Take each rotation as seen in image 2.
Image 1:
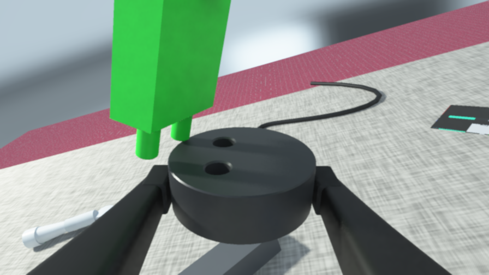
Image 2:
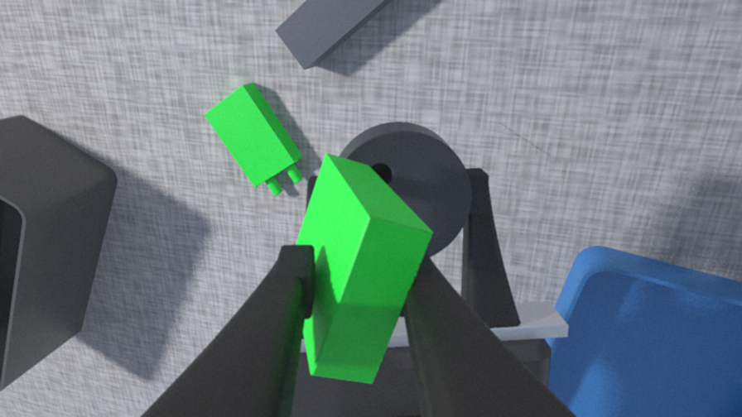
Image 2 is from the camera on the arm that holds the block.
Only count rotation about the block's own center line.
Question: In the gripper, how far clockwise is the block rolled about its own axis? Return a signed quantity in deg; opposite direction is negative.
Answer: 20
